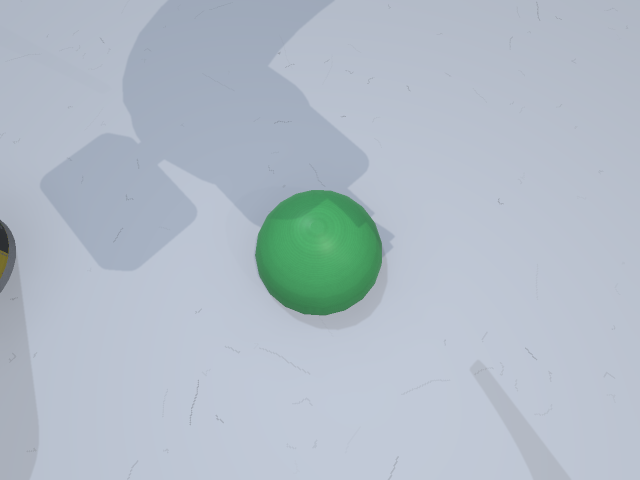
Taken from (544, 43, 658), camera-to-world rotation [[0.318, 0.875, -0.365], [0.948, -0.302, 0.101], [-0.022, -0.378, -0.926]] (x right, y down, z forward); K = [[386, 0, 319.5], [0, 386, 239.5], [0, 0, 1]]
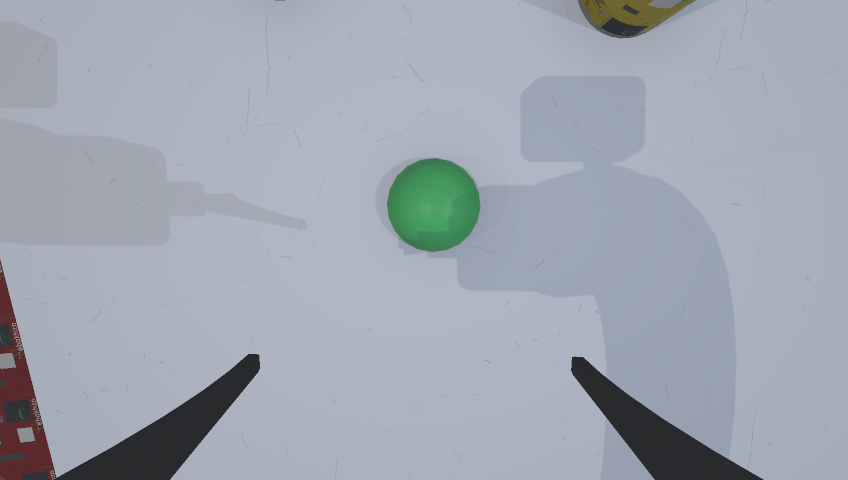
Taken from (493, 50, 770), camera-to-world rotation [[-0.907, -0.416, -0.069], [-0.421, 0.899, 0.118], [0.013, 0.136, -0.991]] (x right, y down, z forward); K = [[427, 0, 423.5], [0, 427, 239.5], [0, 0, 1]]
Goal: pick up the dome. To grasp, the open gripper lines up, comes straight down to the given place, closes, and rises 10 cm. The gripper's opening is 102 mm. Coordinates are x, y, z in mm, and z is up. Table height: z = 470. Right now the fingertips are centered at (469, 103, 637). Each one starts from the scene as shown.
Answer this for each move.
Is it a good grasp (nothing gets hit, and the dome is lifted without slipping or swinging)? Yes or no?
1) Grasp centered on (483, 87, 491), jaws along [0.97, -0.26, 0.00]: No
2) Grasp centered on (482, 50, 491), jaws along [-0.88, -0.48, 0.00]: No
